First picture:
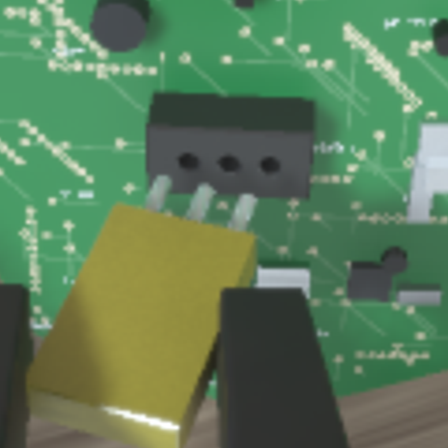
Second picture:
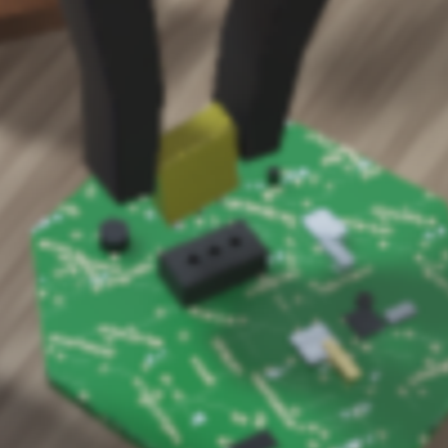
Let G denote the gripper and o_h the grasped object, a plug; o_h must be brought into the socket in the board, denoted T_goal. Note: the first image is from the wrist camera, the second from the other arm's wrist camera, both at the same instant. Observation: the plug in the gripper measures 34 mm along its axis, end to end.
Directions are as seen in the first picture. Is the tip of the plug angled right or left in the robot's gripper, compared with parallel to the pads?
right

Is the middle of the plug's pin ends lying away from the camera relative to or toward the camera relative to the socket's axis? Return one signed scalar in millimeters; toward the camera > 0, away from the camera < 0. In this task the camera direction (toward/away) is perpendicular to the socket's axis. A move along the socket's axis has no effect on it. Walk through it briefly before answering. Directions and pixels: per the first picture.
The first picture: tip at (206, 190), socket at (229, 165)
The second picture: tip at (198, 212), socket at (214, 250)
Let g be the gap along the axis, d the offset away from the first picture's camera, and s the offset to the right in the first picture
s ≈ -2.4 mm
In the first picture it looks 3.1 mm out along the axis: 0.59 g + 0.81 d + 0.01 s = 3.1
In the second picture it looks 7.4 mm out along the axis: 0.64 g - 0.65 d + 0.42 s = 7.4
Solving: g = 9.8 mm, d = -3.3 mm
Final answer: +3.3

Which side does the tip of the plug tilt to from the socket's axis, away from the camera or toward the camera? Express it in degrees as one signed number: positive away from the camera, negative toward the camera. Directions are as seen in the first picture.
-11

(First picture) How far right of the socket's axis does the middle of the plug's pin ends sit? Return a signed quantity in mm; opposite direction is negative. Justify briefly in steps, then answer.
Tip at (206, 190), socket at (229, 165)
Gap along the axis ≈ 9.8 mm
Pushed straight in, it lands at (211, 142)
Its miss has a component of 19.6 px left
Scale that way ≈ 8.15 px/mm
Offset = 19.6 / 8.15 = 2.4 mm
Final answer: -2.4

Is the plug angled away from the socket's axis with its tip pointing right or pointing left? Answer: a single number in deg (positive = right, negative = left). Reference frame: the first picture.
+13

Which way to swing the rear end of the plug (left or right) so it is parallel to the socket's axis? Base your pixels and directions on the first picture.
right

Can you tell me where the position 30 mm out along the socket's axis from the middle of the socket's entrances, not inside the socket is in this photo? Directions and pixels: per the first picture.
(212, 331)

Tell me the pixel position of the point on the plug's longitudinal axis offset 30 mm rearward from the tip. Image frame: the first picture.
(113, 395)

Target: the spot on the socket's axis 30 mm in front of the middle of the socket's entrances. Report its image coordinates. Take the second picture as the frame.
(223, 151)

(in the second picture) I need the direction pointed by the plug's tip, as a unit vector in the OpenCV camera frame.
[0.23, 0.49, 0.84]

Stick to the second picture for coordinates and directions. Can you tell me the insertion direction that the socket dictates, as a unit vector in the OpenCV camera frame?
[0.09, 0.71, 0.70]

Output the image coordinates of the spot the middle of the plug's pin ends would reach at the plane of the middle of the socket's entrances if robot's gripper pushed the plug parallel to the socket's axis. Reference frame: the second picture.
(196, 243)
